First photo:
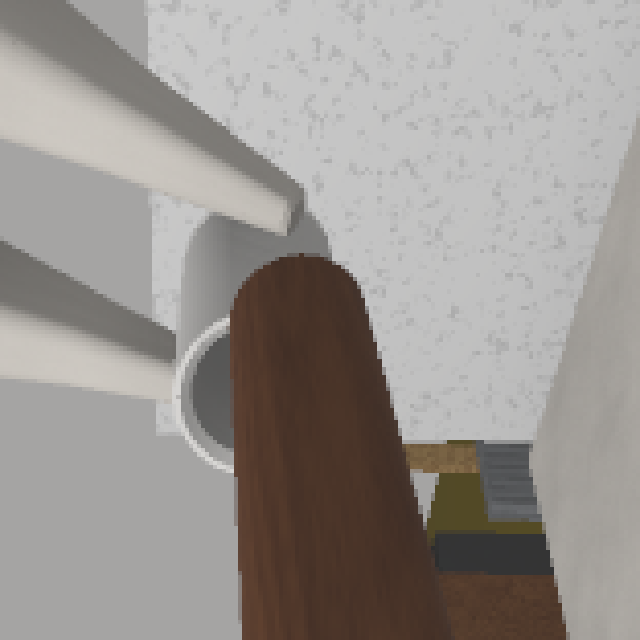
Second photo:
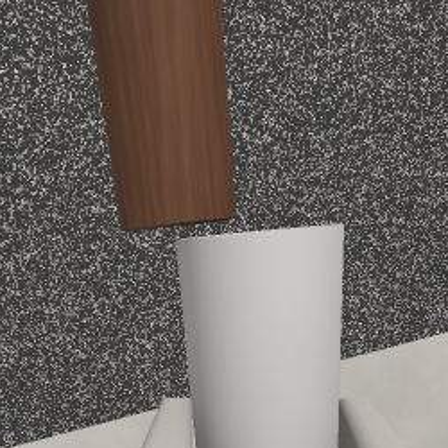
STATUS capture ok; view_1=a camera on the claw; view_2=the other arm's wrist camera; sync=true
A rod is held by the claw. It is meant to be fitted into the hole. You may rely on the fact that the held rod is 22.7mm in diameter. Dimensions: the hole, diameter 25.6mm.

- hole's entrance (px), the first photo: (263, 398)
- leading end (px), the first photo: (297, 324)
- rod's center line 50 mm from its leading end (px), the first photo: (321, 482)
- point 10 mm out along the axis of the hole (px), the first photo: (264, 426)
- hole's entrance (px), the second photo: (257, 231)
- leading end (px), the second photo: (178, 224)
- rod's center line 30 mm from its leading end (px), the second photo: (158, 37)
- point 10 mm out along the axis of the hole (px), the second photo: (255, 173)
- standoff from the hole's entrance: 2.6 mm
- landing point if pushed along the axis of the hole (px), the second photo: (180, 238)
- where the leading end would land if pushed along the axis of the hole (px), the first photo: (296, 317)
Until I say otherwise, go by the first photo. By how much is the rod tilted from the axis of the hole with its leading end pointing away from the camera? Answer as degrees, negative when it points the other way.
1
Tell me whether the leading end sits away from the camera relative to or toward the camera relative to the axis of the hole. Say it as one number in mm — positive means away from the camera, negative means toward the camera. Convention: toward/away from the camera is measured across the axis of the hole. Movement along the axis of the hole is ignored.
-13.7
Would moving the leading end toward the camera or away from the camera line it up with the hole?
away
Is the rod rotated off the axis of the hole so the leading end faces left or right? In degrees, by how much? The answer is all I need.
left, 1°
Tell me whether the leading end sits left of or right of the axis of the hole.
right
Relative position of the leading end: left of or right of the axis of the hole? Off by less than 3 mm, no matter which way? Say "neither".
right
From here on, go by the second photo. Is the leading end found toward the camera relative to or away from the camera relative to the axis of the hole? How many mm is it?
away, 1.2 mm
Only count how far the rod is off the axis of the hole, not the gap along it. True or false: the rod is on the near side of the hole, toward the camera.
False
